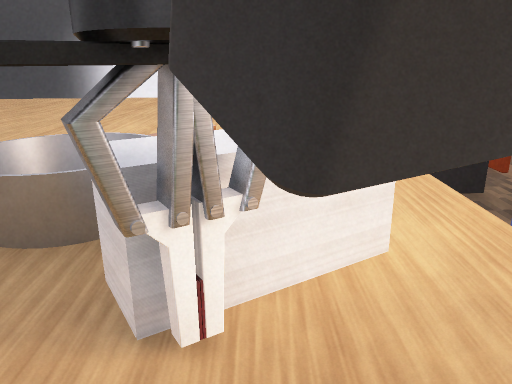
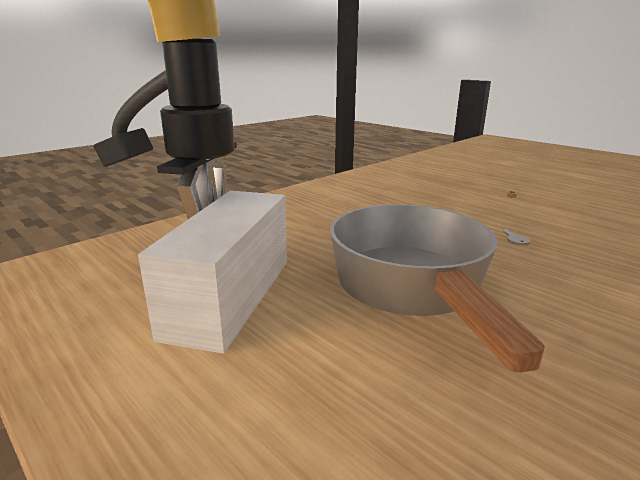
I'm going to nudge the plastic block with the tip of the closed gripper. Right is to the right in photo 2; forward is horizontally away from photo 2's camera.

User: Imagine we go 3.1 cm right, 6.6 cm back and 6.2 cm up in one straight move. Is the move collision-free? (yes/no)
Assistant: no
